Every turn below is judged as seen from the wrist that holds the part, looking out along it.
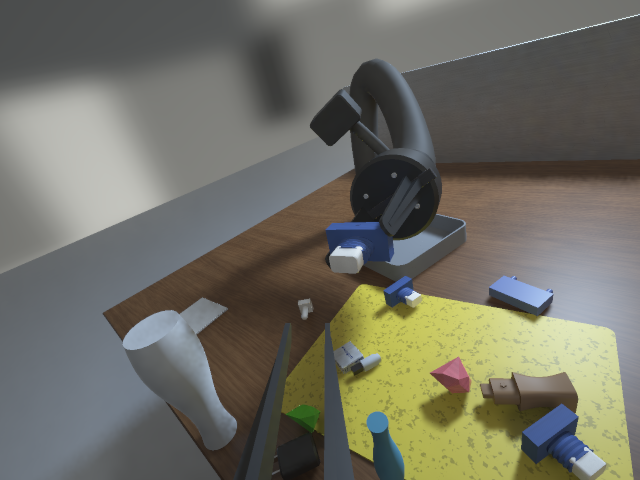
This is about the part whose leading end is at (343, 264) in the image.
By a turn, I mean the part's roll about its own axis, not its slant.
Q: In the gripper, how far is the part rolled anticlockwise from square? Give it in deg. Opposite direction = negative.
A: 31.6
